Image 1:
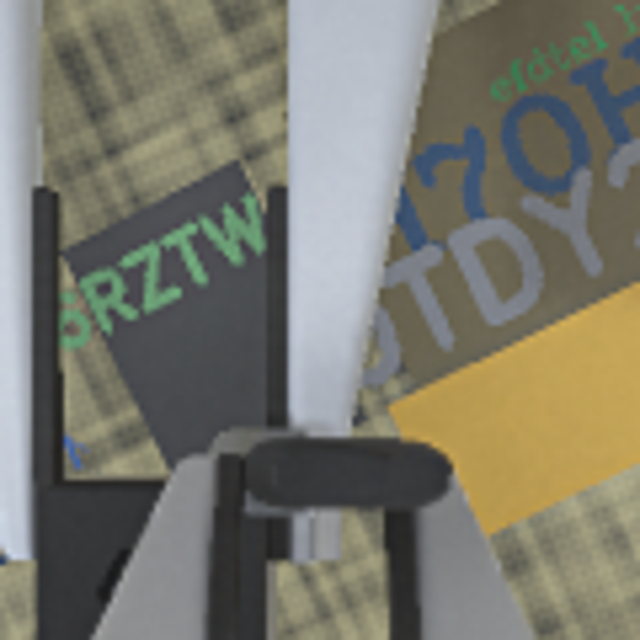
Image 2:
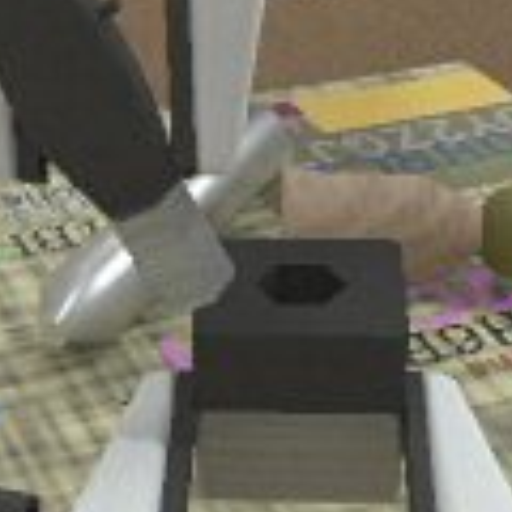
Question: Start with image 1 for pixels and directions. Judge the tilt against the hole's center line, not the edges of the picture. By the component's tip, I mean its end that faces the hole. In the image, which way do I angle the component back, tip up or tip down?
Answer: Tip up
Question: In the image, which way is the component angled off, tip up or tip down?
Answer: Tip down
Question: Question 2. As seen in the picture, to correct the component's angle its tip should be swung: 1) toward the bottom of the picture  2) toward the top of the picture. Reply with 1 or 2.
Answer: 2
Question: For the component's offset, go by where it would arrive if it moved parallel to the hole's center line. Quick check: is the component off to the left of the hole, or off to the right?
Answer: It's off to the right.
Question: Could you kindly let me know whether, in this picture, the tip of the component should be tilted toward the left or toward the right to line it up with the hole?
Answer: The tip should be tilted toward the right.
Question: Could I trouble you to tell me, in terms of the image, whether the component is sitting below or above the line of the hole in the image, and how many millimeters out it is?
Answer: Above, 13 mm
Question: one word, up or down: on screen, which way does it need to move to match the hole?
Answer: down
